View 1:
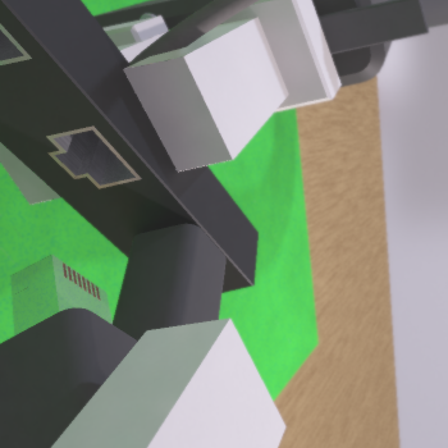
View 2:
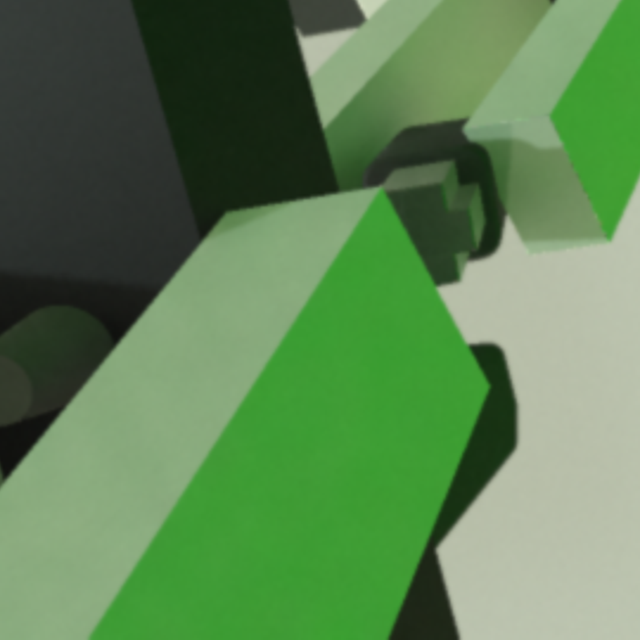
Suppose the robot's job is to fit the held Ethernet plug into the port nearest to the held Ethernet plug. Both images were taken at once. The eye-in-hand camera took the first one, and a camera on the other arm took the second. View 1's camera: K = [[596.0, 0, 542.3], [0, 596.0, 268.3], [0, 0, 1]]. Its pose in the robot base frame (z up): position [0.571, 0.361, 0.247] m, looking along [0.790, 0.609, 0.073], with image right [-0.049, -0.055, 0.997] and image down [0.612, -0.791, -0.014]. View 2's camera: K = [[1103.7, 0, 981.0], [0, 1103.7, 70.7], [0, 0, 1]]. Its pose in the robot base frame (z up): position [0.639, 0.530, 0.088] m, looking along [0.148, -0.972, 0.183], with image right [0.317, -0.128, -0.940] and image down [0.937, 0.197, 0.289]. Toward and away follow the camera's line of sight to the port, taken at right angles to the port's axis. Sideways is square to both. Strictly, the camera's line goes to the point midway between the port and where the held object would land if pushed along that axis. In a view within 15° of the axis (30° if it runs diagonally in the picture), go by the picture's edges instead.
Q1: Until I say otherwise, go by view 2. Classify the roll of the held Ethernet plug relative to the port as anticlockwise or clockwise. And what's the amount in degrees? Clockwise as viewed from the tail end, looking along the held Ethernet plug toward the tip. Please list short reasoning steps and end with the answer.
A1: Across its tip, its midline runs from [374, 246] to [462, 230]
Matched to the port, that would run from [374, 249] to [461, 228]
So it's rolled about 4° anticlockwise
Answer: anticlockwise, 4°
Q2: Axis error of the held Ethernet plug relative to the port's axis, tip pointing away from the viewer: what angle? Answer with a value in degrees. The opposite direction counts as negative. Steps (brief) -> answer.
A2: Tip at [418, 238]
30 mm back along its center line: [444, 187]
If it were straight, that would be at [523, 173]
The difference has a component of 67.8 px away from the viewer
At about 7.18 px/mm, that's 67.8 / 7.18 = 9.4 mm
Its tail end leans asin(9.4 / 30) = 18° that way, so its tip points toward the viewer
Answer: -18
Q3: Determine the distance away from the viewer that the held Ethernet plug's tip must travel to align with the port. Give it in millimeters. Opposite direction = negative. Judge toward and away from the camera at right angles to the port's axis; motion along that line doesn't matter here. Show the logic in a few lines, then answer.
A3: View 2: tip at [418, 238], port at [226, 272]
View 1: tip at [61, 283], port at [96, 158]
Let g be the gap along the axis, d the offset away from view 2's camera, and s the offset downward in view 2
s ≈ 6.3 mm
In view 2 it looks 16.4 mm out along the axis: 0.6 g - 0.8 d + 0.04 s = 16.4
In view 1 it looks 0.8 mm across the axis (right is positive): 0.9 d + 0.44 s = 0.8
Solving: g = 24.0 mm, d = -2.2 mm
Answer: +2.2
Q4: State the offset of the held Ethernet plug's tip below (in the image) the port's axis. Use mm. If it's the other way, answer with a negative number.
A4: +6.3
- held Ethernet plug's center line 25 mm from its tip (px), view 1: [76, 398]
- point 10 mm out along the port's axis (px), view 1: [83, 197]
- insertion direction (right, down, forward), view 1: [-0.22, -0.78, 0.59]
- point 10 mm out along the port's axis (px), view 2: [293, 238]
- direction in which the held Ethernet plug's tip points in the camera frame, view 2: [0.36, 0.09, -0.93]
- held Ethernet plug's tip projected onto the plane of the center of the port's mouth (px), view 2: [288, 319]
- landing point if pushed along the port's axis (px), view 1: [93, 183]
